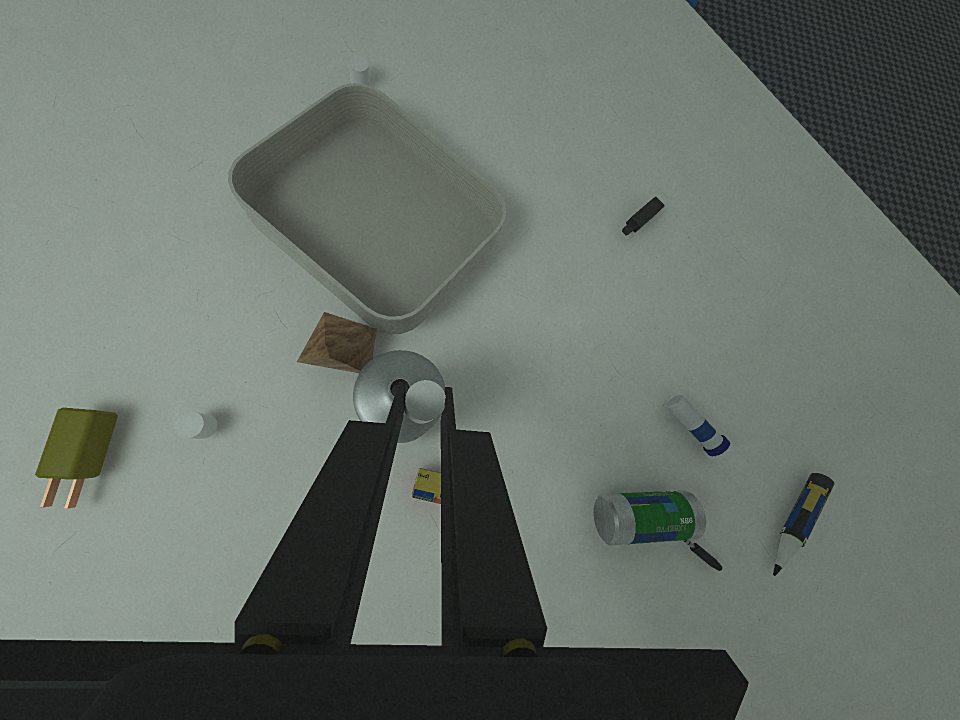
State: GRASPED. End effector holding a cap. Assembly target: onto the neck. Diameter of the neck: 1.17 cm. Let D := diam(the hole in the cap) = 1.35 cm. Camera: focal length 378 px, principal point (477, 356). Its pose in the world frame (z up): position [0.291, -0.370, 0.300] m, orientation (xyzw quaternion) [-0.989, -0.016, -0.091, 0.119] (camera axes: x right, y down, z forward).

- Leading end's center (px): (421, 405)
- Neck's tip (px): (399, 388)
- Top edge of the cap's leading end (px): (422, 387)
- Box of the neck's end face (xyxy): [388, 376, 411, 399]
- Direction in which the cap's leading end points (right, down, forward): [-0.22, 0.23, 0.95]
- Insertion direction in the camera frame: [-0.18, 0.23, 0.95]
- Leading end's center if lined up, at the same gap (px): (399, 385)
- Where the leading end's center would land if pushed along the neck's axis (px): (421, 407)
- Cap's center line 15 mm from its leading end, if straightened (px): (423, 401)
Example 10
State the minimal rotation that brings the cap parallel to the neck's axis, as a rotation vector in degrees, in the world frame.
[0, -2, 0]
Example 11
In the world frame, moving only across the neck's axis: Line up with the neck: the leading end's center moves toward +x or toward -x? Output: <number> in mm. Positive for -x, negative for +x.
10.9
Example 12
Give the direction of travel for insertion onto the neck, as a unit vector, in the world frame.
[0.00, 0.00, -1.00]
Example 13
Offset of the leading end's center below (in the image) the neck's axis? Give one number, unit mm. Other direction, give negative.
9.3
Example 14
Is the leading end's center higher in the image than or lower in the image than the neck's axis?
Lower
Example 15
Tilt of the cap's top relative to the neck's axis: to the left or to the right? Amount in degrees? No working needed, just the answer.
Right, 2.4°
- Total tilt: 2.4°
